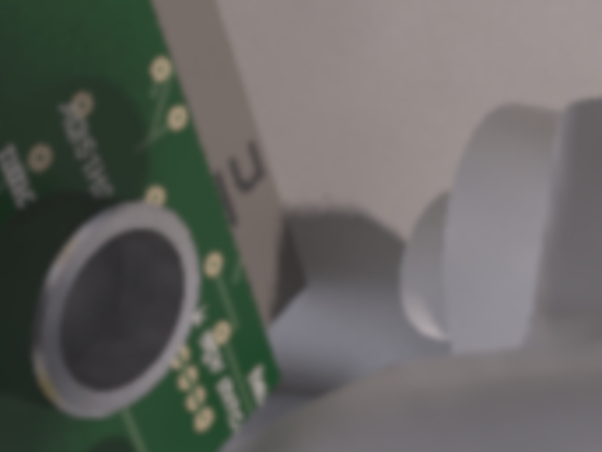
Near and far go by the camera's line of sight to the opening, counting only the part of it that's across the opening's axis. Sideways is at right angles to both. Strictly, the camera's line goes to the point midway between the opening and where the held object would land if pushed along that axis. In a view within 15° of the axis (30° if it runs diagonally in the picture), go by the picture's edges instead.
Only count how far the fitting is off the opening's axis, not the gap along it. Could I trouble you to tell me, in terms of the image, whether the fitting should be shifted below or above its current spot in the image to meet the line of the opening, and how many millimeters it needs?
Below, 7.2 mm
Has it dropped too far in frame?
No
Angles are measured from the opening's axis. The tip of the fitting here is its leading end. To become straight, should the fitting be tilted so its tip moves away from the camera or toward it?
It should be tilted so its tip moves toward the camera.
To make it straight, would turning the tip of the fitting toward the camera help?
Yes
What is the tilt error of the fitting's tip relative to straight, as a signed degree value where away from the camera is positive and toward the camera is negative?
+3.6°
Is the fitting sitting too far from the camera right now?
Yes
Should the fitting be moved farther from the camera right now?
No
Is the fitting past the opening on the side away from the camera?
Yes
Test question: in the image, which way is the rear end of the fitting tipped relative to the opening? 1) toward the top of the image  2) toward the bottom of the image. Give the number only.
2
